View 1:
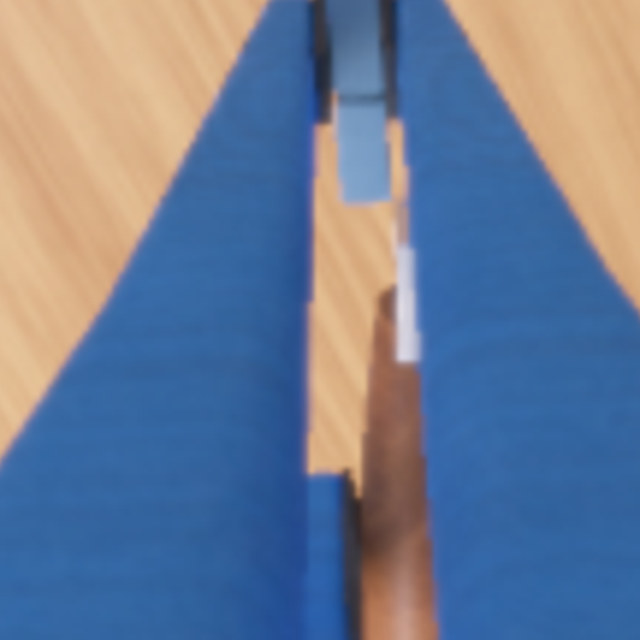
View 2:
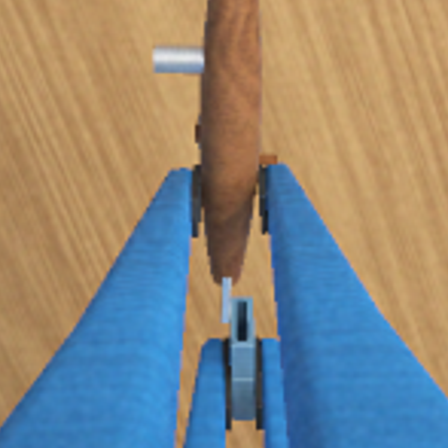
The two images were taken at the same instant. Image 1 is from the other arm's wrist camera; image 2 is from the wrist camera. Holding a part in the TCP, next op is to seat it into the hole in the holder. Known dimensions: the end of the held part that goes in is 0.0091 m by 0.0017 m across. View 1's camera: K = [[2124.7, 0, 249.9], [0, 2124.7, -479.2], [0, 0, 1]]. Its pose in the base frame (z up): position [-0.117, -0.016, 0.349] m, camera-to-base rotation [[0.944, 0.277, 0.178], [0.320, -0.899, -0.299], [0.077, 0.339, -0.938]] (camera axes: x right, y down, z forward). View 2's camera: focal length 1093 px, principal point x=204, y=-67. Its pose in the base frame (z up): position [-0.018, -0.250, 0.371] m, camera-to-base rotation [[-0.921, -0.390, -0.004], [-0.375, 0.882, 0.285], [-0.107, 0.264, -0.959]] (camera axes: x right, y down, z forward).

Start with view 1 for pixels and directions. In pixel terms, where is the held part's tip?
x=404, y=221
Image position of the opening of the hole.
x=366, y=180
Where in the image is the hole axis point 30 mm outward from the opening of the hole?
x=389, y=494
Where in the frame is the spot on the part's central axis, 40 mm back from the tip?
x=415, y=608
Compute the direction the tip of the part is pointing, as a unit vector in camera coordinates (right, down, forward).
[-0.04, -0.98, -0.17]
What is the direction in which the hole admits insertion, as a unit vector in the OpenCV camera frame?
[-0.08, -1.00, -0.06]
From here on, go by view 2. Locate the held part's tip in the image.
x=224, y=306
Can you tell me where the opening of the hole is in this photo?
x=241, y=320
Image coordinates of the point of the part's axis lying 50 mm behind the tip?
x=231, y=88
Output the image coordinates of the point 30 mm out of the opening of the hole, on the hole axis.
x=240, y=210
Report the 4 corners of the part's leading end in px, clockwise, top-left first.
x=220, y=289, x=228, y=290, x=229, y=323, x=221, y=322
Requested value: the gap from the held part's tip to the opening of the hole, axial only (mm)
4 mm
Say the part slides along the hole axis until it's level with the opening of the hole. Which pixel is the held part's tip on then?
x=225, y=320
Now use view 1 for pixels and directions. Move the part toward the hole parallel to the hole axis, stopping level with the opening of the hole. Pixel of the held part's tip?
x=401, y=177
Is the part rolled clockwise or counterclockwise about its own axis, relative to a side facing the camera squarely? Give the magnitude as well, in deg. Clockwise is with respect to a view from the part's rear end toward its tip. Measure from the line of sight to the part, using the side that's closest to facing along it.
Hard to tell from this view: somewhere between 13 degrees clockwise and 15 degrees counterclockwise. A closer look or another angle would help.
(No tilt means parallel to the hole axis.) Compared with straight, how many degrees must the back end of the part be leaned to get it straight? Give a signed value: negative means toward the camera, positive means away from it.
-7°
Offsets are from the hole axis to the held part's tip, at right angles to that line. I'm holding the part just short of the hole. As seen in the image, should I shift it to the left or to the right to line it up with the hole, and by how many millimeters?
To the left, 3 mm
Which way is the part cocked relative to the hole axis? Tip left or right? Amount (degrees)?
Right, 2 degrees
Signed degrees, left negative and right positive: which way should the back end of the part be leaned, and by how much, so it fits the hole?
+2°
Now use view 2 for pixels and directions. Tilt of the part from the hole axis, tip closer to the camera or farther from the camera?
Closer
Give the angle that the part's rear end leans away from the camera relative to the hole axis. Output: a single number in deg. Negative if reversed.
7
